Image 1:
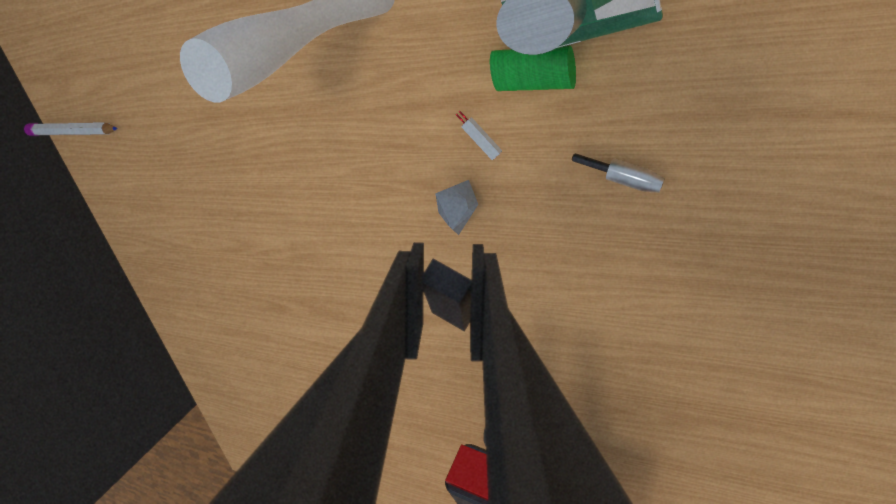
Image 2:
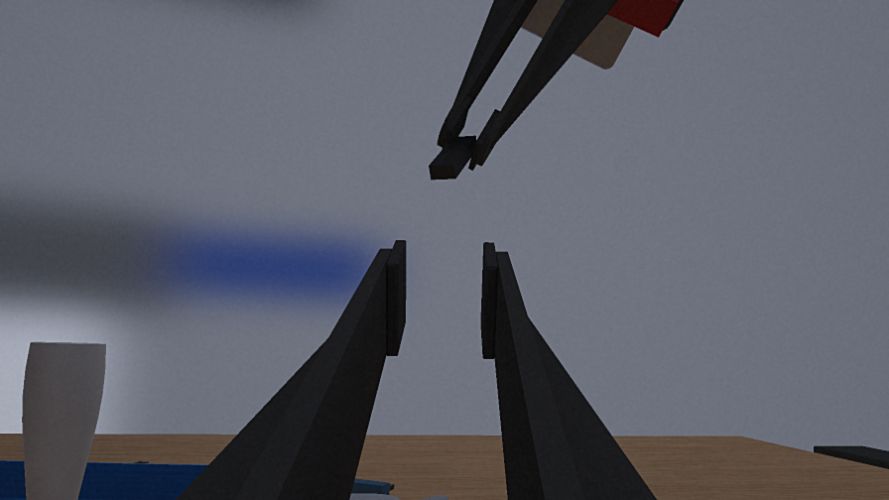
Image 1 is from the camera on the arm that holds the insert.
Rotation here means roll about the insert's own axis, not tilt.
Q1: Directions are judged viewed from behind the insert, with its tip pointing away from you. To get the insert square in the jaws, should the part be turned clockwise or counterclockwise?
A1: counterclockwise
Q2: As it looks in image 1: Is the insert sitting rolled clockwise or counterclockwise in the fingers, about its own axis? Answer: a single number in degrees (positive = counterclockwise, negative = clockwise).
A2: -29
